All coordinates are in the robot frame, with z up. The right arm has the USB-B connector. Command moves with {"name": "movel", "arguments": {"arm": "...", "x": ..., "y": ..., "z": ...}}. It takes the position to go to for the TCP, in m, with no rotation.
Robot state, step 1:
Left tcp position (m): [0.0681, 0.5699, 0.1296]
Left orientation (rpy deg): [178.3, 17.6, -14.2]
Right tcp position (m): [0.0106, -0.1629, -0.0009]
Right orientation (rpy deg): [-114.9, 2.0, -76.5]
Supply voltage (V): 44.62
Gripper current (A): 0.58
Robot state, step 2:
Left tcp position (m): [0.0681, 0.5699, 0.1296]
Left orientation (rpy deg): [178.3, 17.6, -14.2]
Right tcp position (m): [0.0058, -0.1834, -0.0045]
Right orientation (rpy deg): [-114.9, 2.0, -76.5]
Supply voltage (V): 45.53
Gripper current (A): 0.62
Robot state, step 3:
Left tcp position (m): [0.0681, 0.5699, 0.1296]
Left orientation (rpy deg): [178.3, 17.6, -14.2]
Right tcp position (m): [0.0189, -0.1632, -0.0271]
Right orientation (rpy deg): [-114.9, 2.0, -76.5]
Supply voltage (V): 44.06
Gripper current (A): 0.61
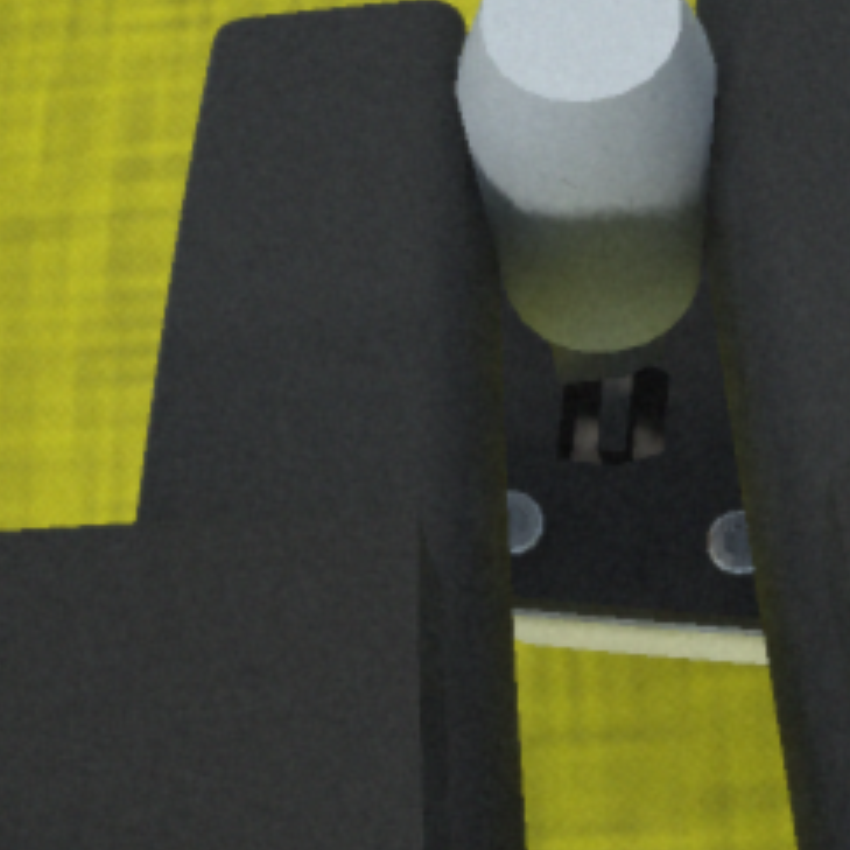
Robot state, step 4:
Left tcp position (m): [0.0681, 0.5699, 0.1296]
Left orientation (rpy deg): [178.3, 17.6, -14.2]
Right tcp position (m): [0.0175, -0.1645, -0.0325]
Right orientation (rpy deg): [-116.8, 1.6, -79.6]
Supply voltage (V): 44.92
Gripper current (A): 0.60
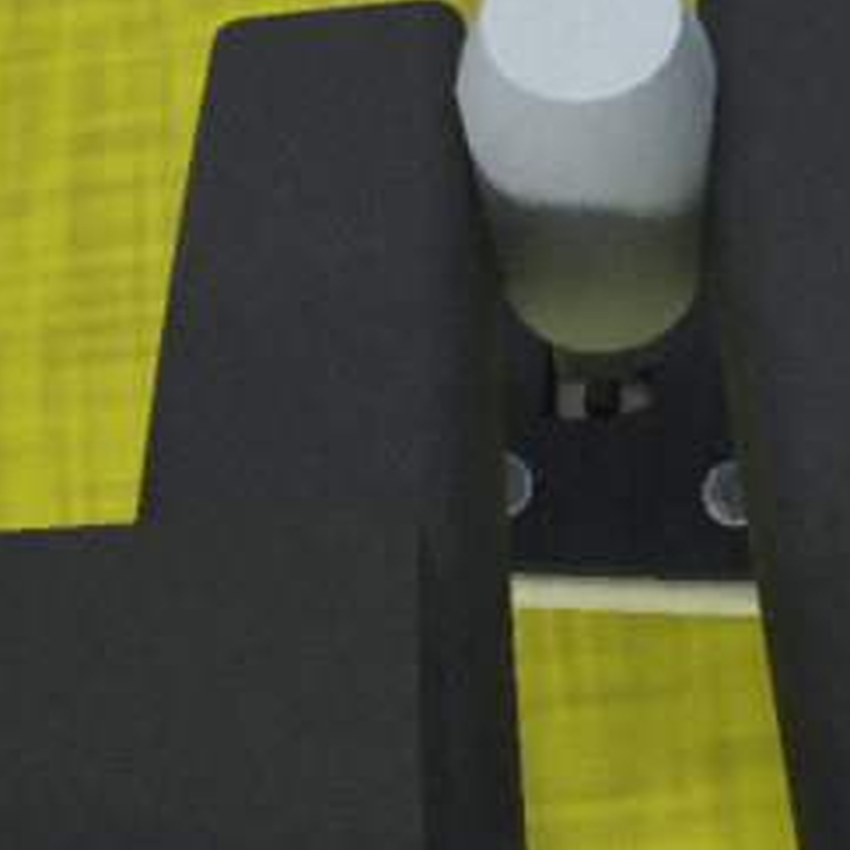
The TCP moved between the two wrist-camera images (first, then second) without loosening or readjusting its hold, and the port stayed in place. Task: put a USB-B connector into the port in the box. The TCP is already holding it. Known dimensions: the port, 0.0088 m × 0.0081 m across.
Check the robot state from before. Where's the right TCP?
[0.0175, -0.1645, -0.0325]
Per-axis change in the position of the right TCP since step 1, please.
[0.0069, -0.0016, -0.0316]
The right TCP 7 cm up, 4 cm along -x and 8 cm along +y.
{"name": "movel", "arguments": {"arm": "right", "x": -0.0225, "y": -0.0845, "z": 0.0375}}
